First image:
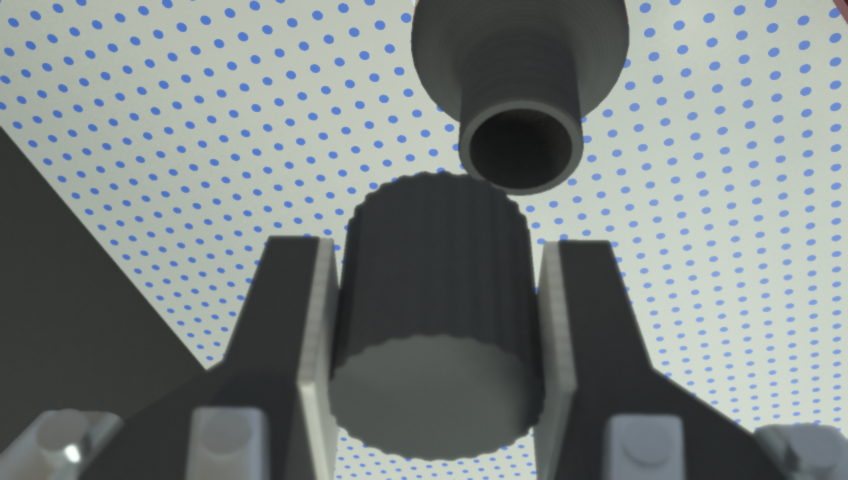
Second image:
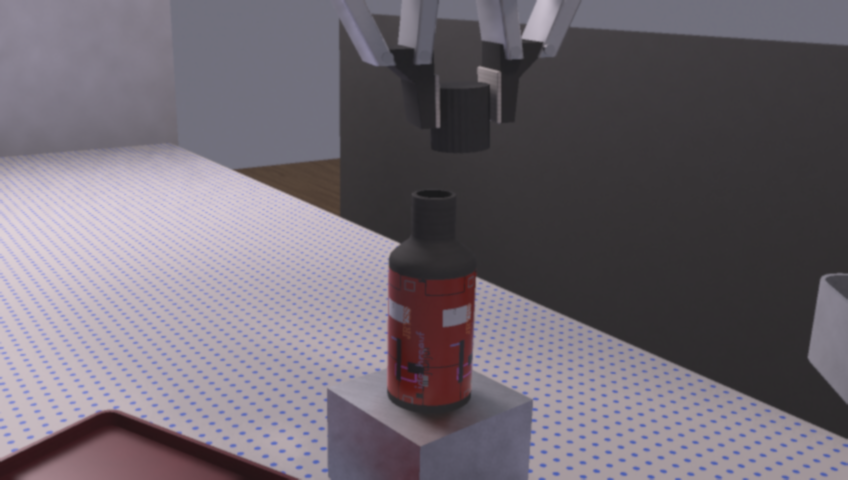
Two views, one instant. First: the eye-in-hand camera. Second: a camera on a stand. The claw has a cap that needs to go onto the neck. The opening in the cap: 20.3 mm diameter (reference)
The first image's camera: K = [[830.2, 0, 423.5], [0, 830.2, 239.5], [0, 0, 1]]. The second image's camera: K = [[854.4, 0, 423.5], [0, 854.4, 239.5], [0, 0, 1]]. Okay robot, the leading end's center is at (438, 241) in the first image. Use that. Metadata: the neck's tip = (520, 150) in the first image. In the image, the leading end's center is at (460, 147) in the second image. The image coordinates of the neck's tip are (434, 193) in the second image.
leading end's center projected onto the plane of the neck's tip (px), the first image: (445, 152)
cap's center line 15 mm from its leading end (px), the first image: (436, 325)
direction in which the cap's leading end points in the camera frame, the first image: [0.02, -0.70, 0.71]

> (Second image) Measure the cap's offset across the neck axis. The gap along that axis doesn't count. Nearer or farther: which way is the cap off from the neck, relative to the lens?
Farther

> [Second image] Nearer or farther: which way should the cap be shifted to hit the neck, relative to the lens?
Nearer

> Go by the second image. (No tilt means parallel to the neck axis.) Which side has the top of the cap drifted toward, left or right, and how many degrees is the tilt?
Left, 3°

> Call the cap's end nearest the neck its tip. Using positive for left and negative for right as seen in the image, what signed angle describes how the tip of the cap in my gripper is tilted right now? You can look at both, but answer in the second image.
-3°
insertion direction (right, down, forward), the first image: [0.07, -0.70, 0.71]

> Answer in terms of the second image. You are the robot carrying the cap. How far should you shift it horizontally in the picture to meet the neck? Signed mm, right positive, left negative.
-11 mm

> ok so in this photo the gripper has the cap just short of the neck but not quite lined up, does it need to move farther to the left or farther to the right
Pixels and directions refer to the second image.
farther to the left
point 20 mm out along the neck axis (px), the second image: (435, 147)
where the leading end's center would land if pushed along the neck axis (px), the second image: (458, 192)

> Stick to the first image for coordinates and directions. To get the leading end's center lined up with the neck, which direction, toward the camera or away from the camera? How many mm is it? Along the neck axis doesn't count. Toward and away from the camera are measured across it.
toward, 1 mm

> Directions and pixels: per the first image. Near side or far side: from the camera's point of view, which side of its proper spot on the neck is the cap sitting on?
Far side
